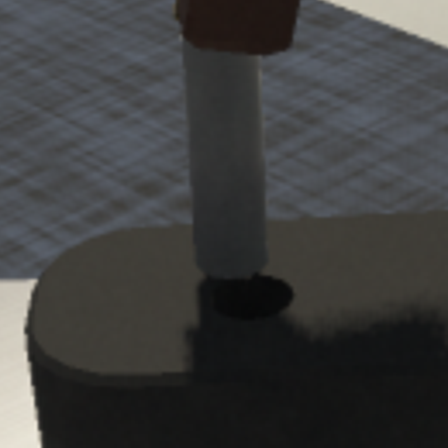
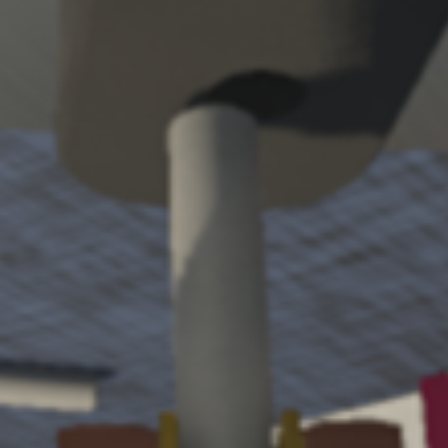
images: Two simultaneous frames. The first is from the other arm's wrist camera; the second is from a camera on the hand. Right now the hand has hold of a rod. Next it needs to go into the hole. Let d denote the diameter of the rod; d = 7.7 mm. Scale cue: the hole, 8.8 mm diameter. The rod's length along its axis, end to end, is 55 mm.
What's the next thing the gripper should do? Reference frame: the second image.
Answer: Swing the rod's back end 2 degrees to the far side, pivoting on its tip. Move the rod 4.0 mm right and 1.3 mm to the near side. Then guide it straight in.

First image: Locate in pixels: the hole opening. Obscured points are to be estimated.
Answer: x=251, y=297

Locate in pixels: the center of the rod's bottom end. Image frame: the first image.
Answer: x=232, y=270

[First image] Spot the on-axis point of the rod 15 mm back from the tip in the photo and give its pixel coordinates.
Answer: x=225, y=144

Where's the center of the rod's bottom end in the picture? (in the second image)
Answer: x=213, y=117

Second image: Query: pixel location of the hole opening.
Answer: x=257, y=96

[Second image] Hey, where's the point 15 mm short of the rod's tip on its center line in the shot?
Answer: x=219, y=269

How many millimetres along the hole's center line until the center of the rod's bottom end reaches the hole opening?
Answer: 1.2 mm

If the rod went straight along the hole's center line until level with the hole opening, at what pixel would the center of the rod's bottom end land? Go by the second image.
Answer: x=212, y=105

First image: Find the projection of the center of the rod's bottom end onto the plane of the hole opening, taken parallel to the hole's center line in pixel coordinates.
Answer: x=233, y=279
